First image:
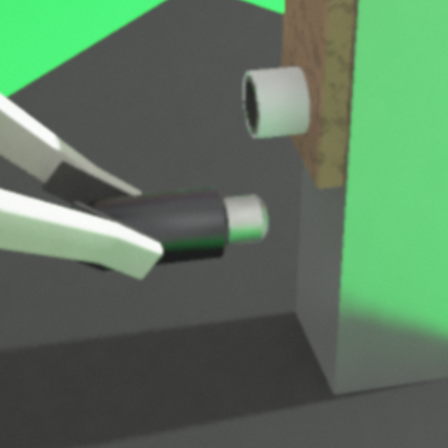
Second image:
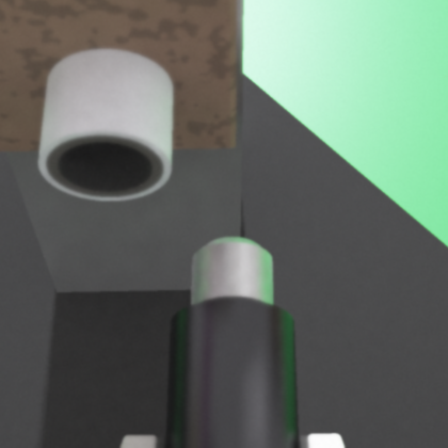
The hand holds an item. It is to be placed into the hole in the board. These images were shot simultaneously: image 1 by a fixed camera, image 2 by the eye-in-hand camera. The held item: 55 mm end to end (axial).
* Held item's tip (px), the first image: [264, 217]
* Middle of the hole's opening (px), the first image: [251, 104]
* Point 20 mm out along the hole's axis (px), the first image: [184, 111]
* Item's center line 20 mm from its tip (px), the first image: [197, 224]
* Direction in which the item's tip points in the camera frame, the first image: [0.94, -0.10, 0.34]
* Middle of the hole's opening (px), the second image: [105, 167]
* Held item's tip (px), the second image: [232, 250]
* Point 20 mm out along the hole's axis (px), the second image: [97, 288]
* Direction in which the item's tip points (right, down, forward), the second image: [-0.01, -0.83, 0.55]
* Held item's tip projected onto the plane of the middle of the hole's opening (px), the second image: [232, 248]
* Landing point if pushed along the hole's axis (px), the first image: [264, 217]

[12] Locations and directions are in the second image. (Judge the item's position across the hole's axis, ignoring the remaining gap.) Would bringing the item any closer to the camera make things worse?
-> No

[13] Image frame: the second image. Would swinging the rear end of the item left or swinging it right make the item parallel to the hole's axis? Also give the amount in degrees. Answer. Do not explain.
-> 1° right

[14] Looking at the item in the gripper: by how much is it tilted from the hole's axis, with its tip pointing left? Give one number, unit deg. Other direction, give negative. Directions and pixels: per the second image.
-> -1

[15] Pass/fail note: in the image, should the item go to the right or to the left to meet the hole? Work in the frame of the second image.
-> To the left

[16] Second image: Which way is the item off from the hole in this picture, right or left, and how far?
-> Right, 20.9 mm

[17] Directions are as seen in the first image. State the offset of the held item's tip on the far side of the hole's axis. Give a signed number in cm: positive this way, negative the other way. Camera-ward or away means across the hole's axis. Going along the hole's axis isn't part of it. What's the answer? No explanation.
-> -0.15

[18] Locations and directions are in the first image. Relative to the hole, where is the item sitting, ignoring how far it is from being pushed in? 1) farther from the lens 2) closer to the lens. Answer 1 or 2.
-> 2
